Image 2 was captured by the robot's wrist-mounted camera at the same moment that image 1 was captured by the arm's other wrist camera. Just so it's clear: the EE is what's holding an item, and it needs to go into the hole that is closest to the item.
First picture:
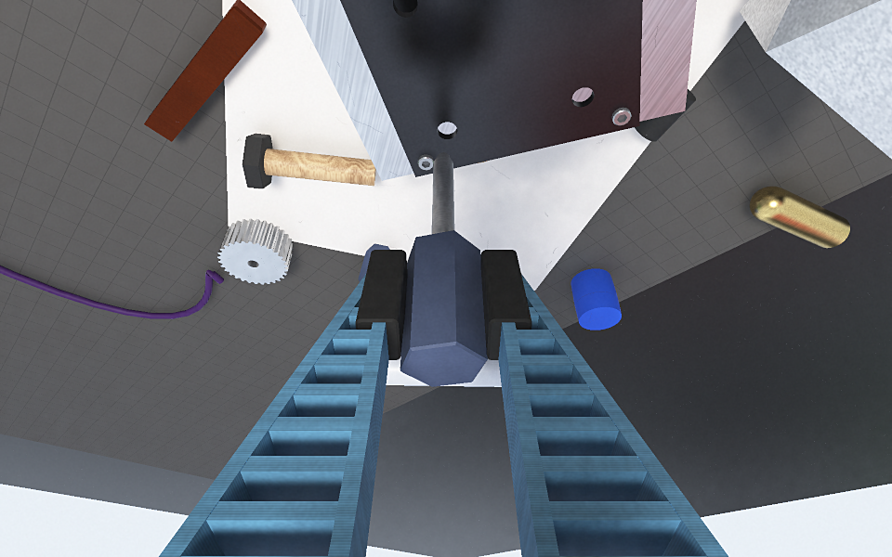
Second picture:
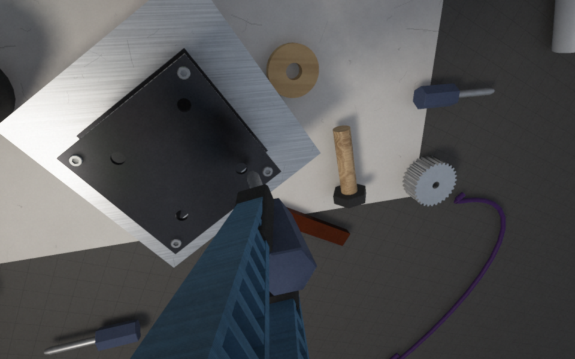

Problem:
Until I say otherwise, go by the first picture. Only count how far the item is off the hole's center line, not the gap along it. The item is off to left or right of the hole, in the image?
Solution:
Left
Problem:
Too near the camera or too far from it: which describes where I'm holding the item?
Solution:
Too far from it.
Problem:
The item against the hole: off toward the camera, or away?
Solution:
away
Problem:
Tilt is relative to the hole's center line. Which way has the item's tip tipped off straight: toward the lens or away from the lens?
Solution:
Away from the lens, by 2°.
